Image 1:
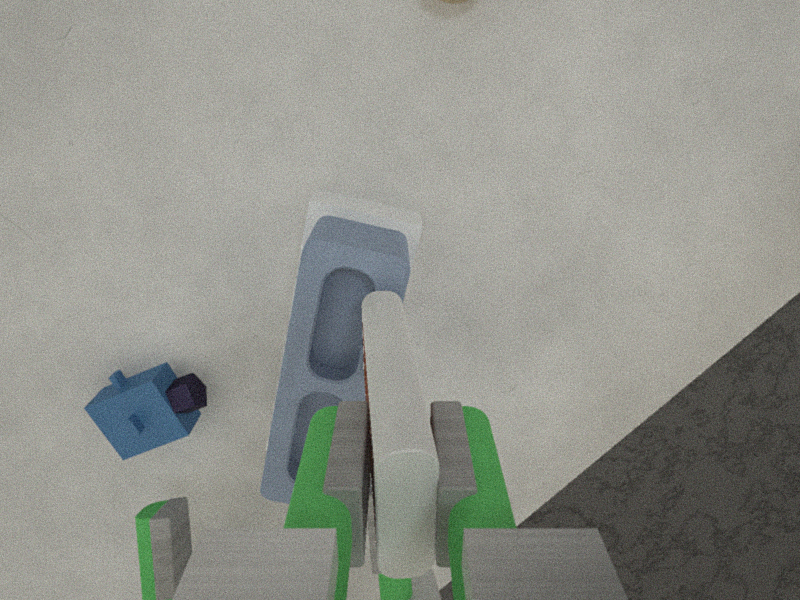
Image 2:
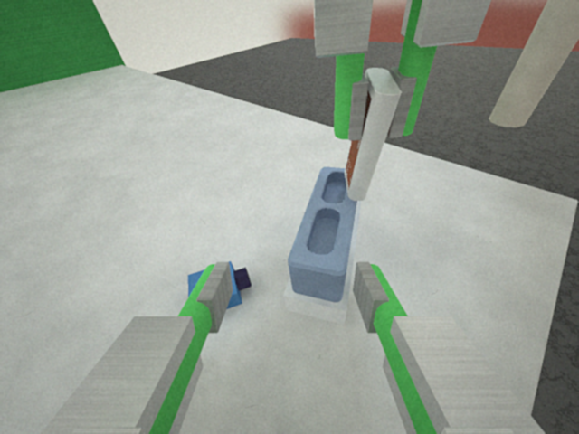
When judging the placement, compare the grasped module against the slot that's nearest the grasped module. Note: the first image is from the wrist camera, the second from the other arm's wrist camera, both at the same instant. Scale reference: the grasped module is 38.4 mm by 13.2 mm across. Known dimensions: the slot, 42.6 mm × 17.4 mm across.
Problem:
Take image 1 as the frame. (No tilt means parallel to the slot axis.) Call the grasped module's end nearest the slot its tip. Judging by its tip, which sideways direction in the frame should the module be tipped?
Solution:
Right
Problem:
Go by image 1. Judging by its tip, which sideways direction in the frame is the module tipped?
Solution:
Left
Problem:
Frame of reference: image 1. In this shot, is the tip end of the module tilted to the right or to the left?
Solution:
It's tilted to the left.
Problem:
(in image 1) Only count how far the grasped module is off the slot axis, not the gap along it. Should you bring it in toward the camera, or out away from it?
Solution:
In toward the camera
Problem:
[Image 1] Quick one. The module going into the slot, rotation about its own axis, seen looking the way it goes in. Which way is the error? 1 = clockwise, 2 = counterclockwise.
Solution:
2
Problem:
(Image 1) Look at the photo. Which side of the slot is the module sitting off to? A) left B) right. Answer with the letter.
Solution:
B
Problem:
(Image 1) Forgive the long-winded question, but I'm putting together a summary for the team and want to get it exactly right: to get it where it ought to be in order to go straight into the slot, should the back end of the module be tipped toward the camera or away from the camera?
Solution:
Toward
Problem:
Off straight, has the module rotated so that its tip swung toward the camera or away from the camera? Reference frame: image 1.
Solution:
Toward the camera
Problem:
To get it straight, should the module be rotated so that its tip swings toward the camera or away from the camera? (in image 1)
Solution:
Away from the camera
